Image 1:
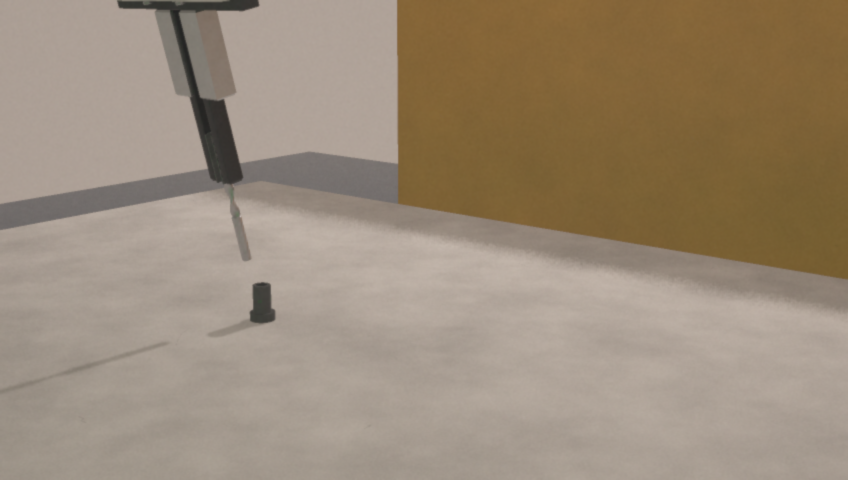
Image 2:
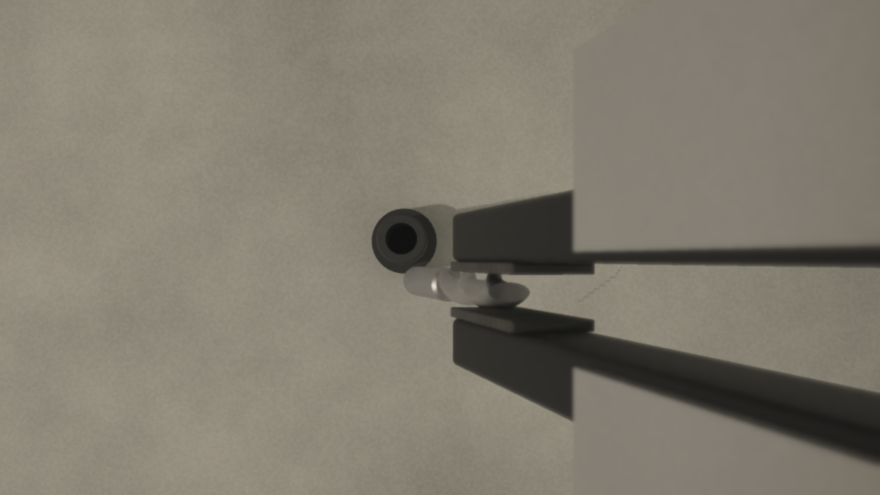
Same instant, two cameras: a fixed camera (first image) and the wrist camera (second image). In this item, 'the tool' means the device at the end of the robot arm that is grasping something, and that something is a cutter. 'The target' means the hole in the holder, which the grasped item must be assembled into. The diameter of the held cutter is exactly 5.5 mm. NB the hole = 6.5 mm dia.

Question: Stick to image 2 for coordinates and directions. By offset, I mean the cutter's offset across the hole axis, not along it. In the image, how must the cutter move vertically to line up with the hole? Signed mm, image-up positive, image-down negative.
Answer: +8.5 mm
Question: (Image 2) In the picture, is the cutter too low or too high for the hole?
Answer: It's too low in the picture.
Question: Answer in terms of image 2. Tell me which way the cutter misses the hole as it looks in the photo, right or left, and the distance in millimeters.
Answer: Right, 3.5 millimeters
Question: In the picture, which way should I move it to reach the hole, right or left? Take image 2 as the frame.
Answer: left
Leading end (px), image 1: [247, 259]
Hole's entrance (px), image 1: [261, 284]
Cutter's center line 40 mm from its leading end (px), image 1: [230, 193]
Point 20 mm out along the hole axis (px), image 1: [260, 250]
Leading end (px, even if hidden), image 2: [417, 280]
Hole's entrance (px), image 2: [401, 238]
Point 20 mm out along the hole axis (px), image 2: [396, 234]
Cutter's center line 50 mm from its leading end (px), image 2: [488, 289]
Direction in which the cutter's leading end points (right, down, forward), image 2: [-0.22, 0.00, 0.98]
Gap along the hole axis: 13.4 mm
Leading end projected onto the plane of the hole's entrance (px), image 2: [418, 279]
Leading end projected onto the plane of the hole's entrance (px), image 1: [248, 282]
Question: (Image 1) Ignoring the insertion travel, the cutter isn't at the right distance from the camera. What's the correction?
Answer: Bring it closer to the camera.
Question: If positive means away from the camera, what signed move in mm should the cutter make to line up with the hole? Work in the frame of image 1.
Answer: -5.2 mm
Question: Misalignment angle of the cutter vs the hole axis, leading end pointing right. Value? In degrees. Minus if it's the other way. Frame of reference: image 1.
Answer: 11
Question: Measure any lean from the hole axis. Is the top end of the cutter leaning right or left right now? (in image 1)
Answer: Left
